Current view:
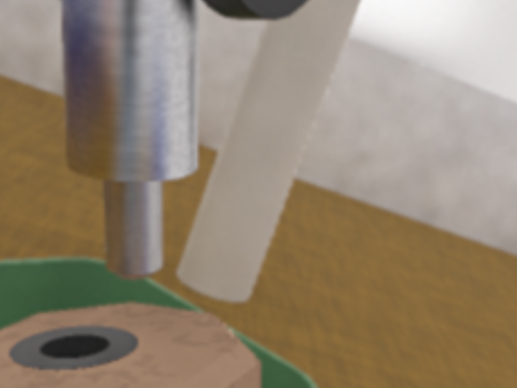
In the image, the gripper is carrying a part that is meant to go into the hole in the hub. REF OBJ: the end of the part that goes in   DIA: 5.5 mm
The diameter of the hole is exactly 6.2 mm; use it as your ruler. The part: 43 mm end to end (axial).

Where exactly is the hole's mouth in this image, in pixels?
(75, 346)
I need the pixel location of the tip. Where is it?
(133, 272)
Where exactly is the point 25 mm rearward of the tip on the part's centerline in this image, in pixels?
(130, 11)
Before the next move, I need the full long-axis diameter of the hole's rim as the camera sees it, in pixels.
71 px
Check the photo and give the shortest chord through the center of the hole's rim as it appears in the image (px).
23 px
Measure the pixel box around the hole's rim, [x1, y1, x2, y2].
[39, 335, 109, 359]
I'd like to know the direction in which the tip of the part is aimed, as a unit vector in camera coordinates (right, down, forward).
[-0.07, 0.93, 0.37]
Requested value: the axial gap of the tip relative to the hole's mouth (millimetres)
4.4 mm
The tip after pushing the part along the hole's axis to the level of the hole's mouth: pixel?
(136, 314)
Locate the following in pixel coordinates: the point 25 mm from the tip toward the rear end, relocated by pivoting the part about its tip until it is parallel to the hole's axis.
(117, 9)
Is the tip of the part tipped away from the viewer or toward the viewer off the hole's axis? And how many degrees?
Away, 6°
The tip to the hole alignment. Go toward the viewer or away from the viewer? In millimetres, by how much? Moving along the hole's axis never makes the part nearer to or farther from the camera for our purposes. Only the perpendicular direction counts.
Toward, 8.0 mm
